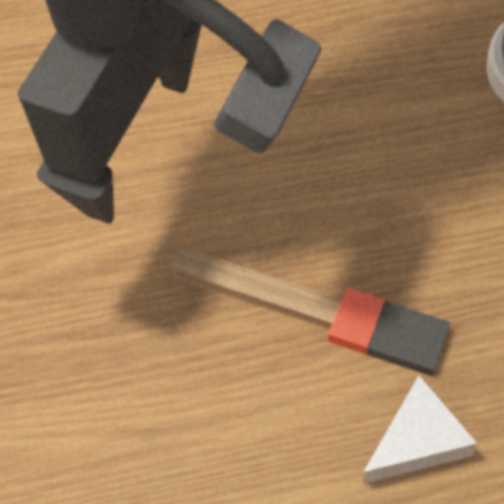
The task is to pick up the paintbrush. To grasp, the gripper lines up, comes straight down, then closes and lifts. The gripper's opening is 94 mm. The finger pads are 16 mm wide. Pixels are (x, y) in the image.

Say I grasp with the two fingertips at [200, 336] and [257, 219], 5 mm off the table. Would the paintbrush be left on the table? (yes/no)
no
